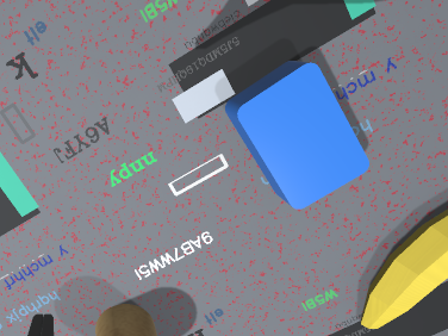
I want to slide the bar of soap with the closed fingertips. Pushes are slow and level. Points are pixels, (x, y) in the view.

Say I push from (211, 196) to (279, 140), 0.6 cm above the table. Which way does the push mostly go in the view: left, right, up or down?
right

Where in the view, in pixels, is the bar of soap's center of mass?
(295, 135)

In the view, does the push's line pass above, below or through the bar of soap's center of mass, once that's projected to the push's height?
Through it

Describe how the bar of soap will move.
It slides along with almost no turn.
